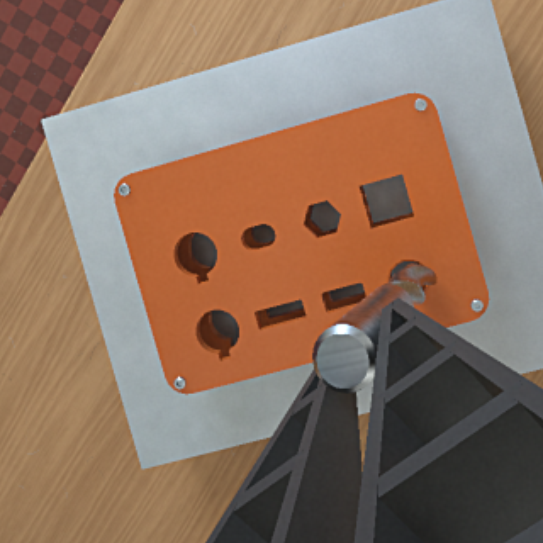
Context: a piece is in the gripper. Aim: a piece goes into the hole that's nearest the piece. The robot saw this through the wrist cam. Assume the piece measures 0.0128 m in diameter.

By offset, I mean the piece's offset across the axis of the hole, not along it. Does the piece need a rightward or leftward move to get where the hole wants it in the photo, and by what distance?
Leftward, 4.5 mm
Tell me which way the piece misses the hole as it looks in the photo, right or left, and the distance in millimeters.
Right, 4.5 millimeters
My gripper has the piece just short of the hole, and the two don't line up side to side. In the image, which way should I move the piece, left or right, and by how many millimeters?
Left, 4.5 mm
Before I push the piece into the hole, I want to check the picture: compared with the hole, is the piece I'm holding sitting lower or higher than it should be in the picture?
higher
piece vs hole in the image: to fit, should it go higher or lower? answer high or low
low
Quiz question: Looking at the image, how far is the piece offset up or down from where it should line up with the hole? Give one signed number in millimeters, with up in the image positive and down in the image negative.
+3.3 mm
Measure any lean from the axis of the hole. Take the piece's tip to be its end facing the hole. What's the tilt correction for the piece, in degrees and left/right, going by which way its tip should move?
10° left
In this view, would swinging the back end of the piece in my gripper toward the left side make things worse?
Yes
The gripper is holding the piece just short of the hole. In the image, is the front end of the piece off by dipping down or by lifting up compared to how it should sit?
down
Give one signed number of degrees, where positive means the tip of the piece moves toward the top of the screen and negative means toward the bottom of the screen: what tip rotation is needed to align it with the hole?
4
